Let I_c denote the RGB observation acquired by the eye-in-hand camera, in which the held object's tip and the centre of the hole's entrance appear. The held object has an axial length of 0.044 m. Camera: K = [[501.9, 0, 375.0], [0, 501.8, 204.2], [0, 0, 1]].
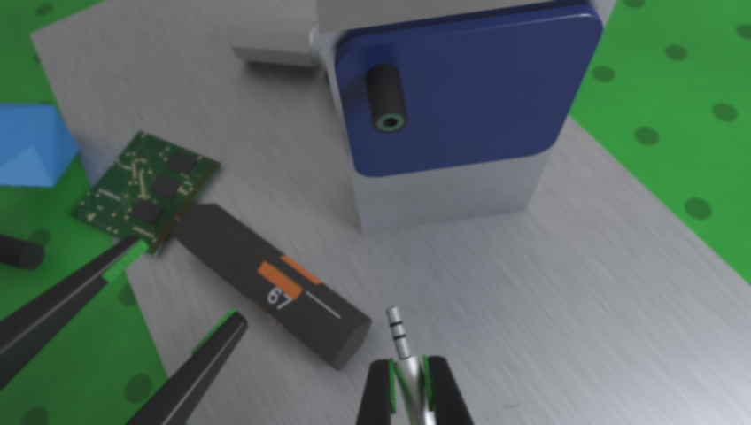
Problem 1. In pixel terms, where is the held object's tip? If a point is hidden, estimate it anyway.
(391, 307)
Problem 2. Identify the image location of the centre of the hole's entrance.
(390, 122)
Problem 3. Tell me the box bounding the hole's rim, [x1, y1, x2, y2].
[382, 117, 397, 127]
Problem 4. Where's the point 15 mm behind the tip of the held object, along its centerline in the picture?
(406, 363)
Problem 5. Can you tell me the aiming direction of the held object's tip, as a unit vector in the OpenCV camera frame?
[-0.26, -0.91, 0.32]
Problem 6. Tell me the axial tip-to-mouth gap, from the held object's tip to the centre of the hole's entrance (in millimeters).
35.2
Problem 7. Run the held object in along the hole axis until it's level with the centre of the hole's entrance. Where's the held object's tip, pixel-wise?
(375, 195)
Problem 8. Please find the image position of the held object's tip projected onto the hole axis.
(412, 256)
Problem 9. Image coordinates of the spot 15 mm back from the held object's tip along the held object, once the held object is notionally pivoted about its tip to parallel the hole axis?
(399, 363)
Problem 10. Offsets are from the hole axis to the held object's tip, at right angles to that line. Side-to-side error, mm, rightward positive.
-6.8 mm
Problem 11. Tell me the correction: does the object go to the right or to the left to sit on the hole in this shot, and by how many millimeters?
To the right, 6.8 millimeters
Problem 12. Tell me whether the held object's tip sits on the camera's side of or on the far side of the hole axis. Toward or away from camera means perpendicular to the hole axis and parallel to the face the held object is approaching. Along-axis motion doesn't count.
Far side
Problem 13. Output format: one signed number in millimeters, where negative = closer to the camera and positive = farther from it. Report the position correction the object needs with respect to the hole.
-34.7
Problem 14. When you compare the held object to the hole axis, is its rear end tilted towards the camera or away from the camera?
Away
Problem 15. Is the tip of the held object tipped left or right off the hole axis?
Left
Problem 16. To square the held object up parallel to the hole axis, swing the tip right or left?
Right
